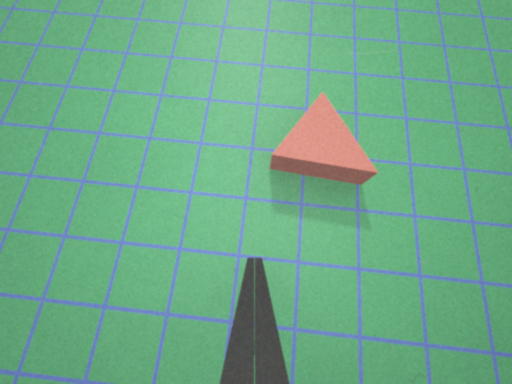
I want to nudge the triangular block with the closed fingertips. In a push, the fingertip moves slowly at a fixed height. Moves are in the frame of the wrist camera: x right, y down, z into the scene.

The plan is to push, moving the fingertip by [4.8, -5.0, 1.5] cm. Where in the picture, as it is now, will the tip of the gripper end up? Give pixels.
[343, 165]

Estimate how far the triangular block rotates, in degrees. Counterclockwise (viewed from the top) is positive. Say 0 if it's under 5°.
19

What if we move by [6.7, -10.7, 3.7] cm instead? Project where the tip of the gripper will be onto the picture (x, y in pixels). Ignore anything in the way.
[360, 79]

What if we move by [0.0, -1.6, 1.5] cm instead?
[254, 227]
